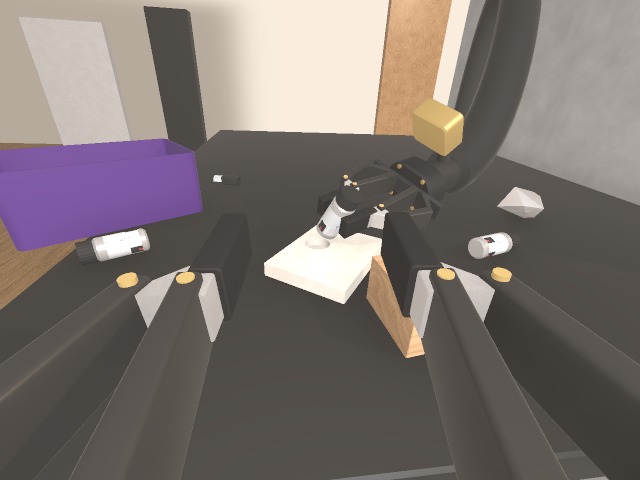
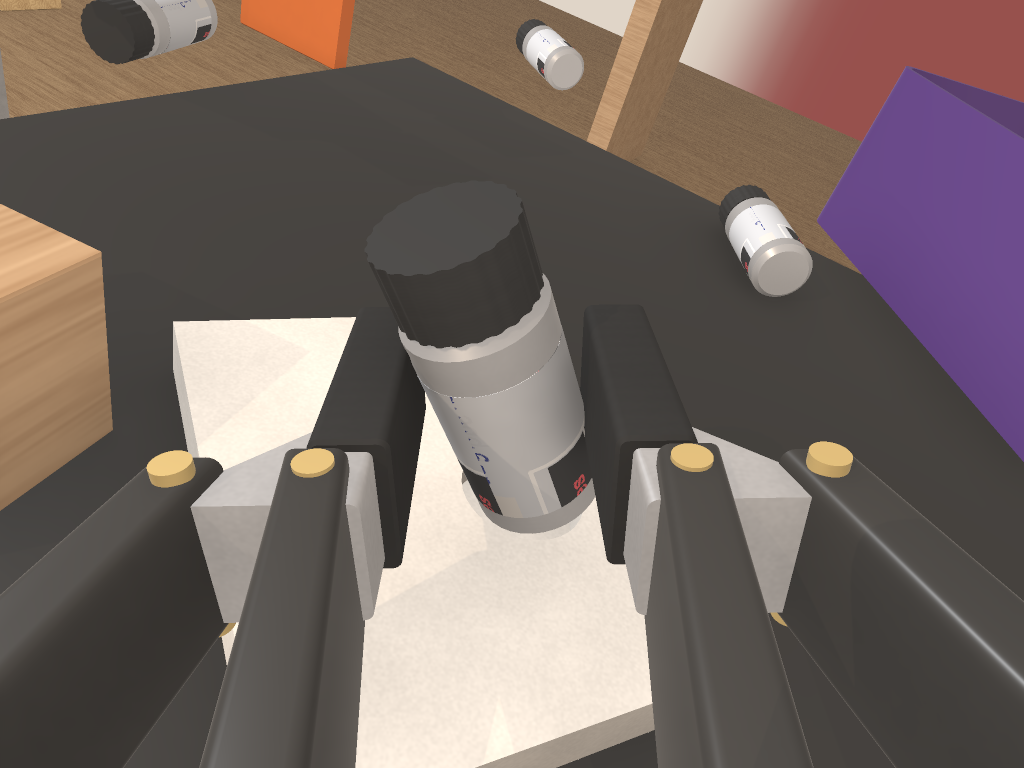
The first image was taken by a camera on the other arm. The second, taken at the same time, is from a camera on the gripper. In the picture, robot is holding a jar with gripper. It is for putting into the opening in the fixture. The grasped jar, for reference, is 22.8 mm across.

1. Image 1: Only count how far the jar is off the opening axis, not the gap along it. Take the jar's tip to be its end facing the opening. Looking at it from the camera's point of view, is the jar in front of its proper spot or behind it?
behind

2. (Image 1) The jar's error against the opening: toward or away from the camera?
Away

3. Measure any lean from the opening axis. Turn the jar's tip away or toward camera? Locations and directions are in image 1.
toward

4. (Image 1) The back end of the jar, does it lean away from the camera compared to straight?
No

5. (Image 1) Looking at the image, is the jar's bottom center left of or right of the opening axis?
right

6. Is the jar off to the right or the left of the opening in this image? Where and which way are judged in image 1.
The right

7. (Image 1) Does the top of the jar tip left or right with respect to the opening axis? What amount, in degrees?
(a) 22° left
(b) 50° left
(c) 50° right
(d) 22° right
d
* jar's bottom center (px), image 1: [325, 231]
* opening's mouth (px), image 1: [317, 243]
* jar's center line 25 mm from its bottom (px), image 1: [336, 216]
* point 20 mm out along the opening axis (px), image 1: [318, 225]
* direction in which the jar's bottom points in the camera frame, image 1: [-0.41, 0.57, 0.71]
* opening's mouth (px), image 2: [523, 489]
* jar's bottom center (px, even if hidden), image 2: [541, 486]
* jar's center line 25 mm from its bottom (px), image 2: [505, 390]
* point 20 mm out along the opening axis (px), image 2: [553, 416]
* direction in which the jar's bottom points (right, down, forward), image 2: [0.25, 0.70, 0.67]
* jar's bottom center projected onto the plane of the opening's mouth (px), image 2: [523, 526]
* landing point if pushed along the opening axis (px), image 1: [325, 241]
